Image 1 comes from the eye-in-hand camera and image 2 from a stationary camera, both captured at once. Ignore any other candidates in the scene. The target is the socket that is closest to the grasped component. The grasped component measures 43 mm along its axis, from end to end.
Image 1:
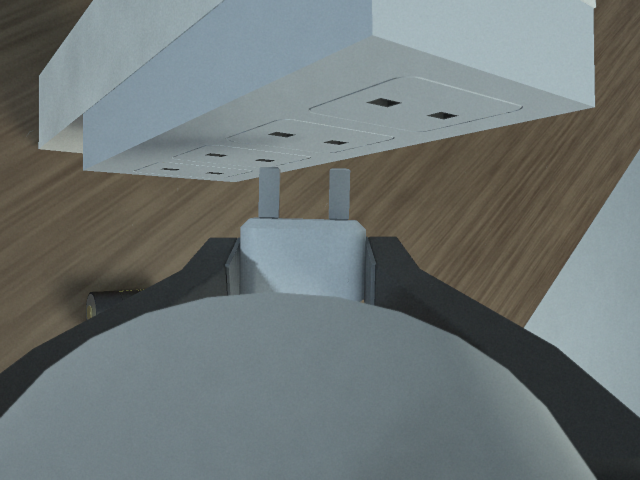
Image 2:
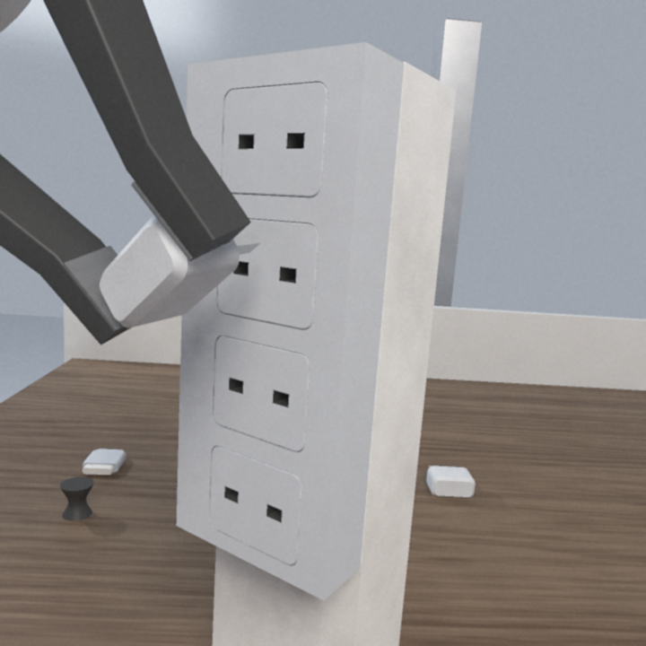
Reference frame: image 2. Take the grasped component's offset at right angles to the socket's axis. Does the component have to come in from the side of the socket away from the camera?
Yes
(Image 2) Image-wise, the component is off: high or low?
High
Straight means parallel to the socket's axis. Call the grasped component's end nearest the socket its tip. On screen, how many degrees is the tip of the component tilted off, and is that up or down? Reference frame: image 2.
5°, up
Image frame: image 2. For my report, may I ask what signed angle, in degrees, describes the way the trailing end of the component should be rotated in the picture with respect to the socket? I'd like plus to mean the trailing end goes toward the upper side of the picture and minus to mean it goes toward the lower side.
+5°
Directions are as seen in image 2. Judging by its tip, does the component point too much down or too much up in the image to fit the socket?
up
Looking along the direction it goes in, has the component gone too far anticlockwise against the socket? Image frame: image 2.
Yes
